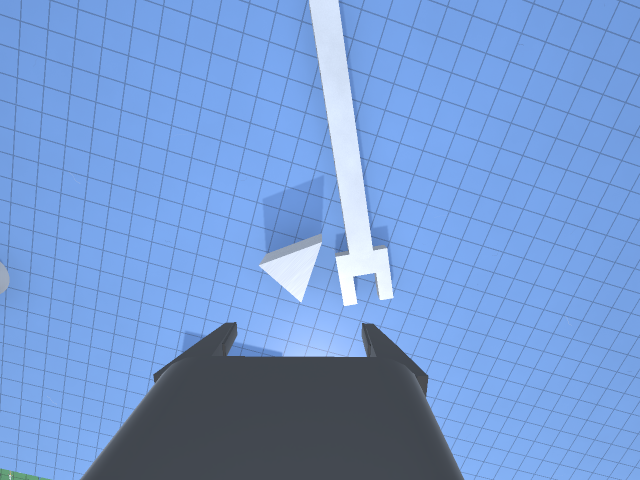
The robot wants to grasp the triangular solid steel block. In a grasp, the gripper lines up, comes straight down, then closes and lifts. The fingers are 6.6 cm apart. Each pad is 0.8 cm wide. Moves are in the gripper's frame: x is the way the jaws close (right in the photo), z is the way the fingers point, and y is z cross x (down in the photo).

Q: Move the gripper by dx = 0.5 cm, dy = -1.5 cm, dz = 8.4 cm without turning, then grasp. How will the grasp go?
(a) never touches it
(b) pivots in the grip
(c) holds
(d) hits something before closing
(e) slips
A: a

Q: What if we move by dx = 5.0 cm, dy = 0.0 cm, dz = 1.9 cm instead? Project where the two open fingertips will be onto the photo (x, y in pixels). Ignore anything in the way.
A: (330, 312) and (441, 313)

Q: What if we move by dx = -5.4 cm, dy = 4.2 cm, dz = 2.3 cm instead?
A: (166, 368) and (269, 369)

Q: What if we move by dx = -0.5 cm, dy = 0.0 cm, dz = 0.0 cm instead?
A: (227, 328) and (352, 329)

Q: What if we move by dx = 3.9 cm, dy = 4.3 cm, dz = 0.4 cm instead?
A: (310, 392) and (424, 393)
